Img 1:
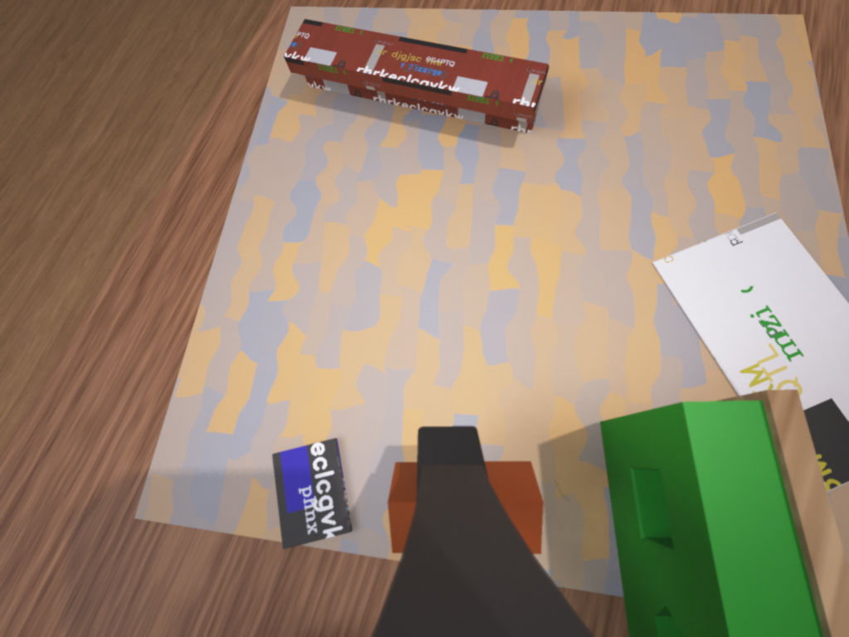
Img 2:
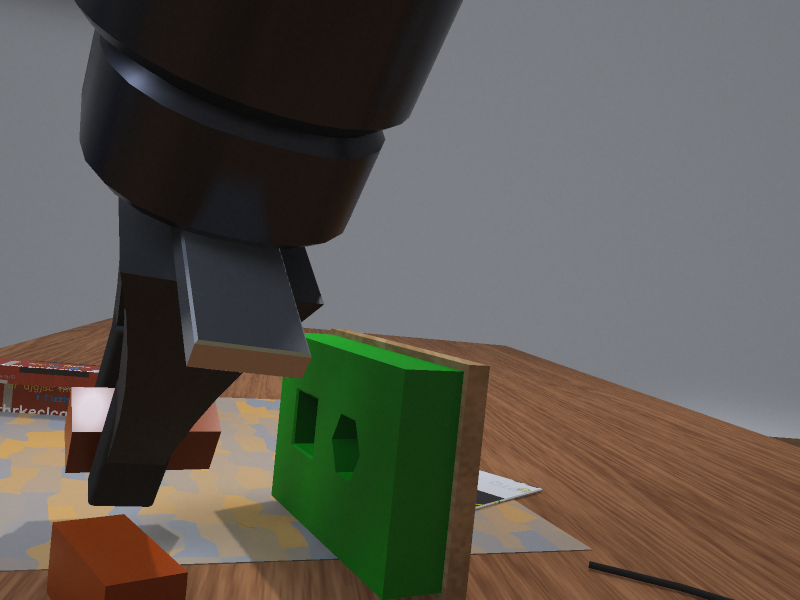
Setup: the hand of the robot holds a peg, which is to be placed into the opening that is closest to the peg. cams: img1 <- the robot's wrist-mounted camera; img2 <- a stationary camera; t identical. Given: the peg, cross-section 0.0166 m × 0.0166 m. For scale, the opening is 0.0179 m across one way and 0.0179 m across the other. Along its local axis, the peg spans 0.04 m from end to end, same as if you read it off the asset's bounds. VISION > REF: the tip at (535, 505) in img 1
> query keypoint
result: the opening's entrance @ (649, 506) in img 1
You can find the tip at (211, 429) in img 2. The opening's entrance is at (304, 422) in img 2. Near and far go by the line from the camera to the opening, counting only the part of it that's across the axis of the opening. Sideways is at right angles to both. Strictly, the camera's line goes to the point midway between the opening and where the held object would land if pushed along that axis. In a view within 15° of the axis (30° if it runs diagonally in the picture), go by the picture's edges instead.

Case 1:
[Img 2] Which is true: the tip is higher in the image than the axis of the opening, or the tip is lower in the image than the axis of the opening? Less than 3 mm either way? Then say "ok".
ok
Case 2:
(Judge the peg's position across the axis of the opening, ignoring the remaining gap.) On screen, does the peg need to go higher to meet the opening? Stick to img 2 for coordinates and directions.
Yes
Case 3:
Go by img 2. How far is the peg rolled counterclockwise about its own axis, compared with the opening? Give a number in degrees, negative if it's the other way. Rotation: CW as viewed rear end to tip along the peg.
-35
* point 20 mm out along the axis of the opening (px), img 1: (573, 506)
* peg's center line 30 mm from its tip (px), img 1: (427, 505)
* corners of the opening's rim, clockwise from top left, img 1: (631, 469), (659, 471), (672, 551), (641, 537)
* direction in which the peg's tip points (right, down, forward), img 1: [1.00, -0.03, -0.07]
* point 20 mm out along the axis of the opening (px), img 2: (243, 422)
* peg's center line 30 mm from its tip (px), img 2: (104, 429)
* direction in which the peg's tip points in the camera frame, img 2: [0.88, 0.08, 0.47]
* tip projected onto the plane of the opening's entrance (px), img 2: (303, 428)
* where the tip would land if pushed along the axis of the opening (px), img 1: (646, 505)
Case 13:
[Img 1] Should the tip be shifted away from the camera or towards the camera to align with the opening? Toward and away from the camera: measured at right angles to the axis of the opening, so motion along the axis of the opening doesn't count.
towards
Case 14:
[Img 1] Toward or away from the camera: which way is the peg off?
Away from the camera
